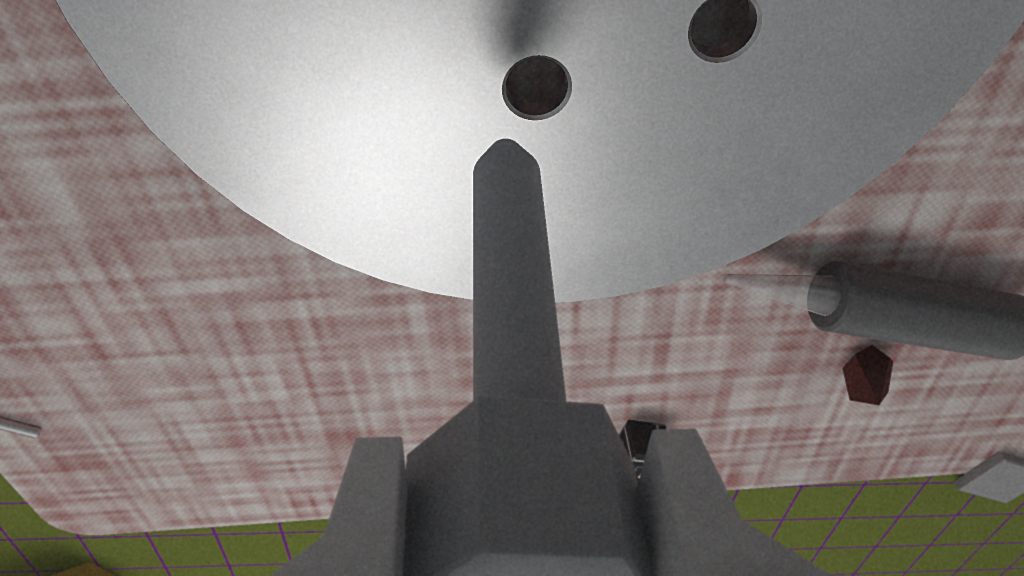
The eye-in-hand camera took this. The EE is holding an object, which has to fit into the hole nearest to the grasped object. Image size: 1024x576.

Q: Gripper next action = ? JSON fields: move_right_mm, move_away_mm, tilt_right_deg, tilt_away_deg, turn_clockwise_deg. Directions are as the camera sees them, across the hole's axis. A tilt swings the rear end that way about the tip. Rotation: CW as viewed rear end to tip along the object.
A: {"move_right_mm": 8.1, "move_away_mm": -3.2, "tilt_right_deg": 1, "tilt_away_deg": -2, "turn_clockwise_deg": 0}
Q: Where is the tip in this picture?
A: (505, 152)
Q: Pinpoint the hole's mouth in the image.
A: (537, 88)
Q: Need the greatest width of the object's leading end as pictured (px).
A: 32
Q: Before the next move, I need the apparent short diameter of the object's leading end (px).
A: 27
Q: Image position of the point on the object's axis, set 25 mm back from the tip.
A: (510, 234)
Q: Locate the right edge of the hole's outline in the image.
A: (568, 84)
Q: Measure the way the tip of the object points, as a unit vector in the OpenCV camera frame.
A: [-0.04, -0.70, 0.71]
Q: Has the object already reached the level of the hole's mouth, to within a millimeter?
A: no
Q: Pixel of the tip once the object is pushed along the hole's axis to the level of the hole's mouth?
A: (501, 107)
